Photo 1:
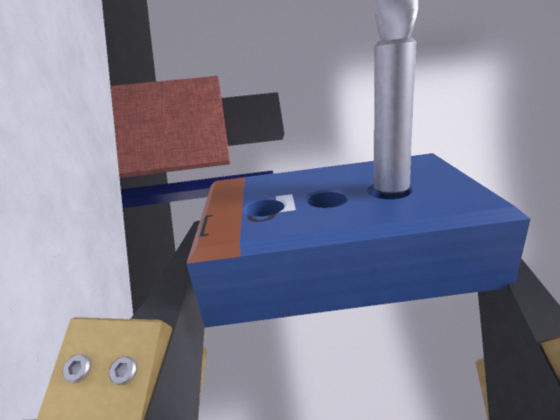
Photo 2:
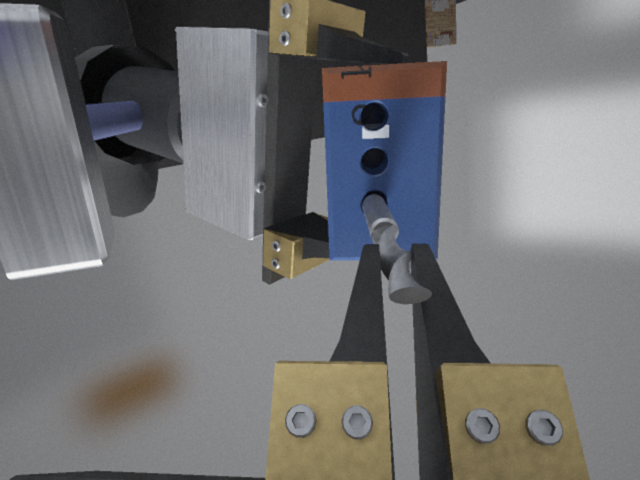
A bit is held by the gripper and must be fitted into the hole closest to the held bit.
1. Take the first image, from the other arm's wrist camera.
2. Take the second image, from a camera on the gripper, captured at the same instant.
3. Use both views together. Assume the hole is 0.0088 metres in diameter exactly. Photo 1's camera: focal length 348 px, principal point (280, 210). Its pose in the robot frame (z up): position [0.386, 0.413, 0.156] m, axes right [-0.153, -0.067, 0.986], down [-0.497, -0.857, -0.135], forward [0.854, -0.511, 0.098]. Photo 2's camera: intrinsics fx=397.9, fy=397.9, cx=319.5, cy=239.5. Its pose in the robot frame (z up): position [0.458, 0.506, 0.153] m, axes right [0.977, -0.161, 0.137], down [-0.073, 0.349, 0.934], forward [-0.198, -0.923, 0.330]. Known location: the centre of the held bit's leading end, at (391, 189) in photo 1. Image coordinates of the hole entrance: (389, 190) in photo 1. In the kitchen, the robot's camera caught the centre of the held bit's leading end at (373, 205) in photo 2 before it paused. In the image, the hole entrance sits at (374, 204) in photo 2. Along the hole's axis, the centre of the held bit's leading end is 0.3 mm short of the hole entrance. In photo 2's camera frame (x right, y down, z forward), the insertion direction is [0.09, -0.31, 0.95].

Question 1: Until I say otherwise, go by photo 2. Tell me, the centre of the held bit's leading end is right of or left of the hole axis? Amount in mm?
0.4 mm left
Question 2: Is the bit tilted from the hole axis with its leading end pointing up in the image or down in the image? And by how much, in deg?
0.8 degrees up
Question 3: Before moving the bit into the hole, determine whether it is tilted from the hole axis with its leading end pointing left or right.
Left
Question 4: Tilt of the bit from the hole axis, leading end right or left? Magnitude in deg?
3.3 degrees left
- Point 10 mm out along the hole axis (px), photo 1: (390, 146)
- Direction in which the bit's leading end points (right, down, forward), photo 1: [0.10, 0.91, 0.39]
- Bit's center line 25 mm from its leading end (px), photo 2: (382, 226)
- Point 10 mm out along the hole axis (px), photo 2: (376, 211)
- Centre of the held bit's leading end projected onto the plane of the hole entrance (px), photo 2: (373, 204)
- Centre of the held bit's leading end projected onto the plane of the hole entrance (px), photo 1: (391, 190)
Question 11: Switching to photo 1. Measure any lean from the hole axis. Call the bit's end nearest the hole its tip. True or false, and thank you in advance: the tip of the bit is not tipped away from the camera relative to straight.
True
